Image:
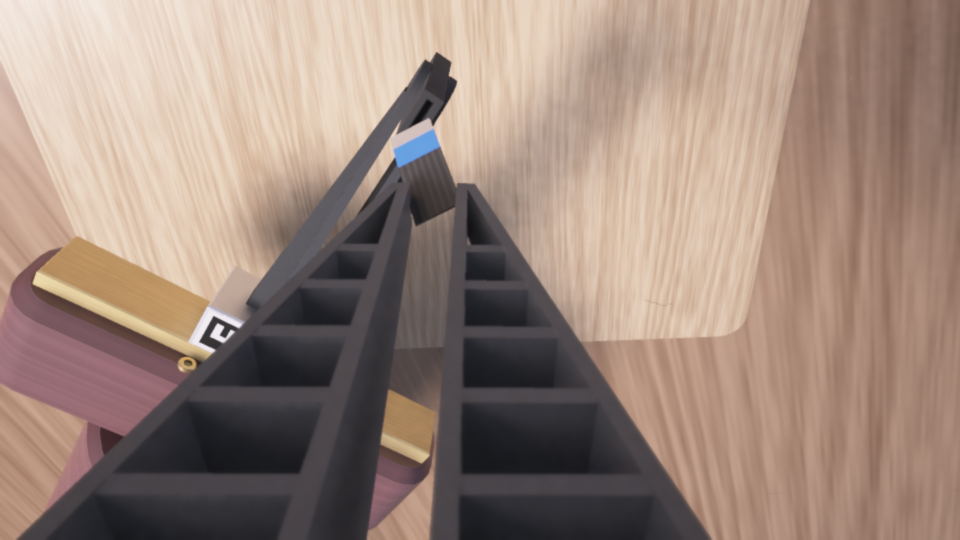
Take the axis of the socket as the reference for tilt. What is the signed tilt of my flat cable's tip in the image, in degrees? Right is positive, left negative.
-18.5°

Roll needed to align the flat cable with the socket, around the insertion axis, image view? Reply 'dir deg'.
ccw 31.9

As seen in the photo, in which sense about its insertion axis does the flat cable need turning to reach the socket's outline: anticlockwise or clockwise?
anticlockwise

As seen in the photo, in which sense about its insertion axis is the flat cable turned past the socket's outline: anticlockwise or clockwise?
clockwise

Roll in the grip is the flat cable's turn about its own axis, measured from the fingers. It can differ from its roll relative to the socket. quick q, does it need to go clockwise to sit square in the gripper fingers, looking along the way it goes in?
yes

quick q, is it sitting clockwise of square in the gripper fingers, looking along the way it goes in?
no

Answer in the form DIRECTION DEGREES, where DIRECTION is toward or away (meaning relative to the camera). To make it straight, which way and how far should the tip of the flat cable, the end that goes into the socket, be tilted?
away 7.7

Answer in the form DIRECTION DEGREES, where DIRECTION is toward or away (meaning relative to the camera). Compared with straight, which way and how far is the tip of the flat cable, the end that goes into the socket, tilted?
toward 7.7

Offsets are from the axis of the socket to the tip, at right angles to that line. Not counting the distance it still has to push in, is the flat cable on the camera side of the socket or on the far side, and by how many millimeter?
On the camera side, 1.7 mm.

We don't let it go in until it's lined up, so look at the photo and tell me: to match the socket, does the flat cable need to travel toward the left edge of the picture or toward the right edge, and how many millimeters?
Toward the right edge, 1.2 mm

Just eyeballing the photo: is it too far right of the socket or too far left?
It's too far left.
